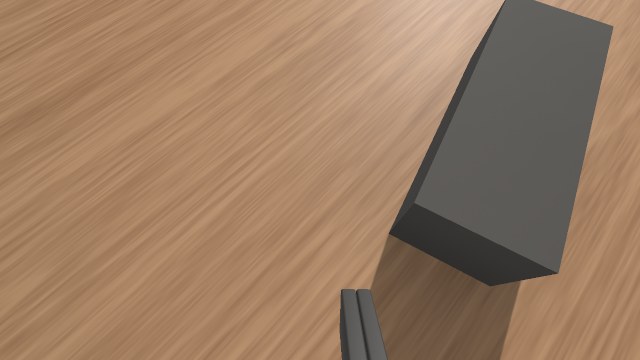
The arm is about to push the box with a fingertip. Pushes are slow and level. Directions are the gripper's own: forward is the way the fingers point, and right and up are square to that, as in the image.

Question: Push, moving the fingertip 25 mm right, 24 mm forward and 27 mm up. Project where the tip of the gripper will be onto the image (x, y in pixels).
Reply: (429, 187)

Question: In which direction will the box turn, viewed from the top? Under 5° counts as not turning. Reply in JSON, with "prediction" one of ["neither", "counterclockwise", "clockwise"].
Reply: {"prediction": "neither"}
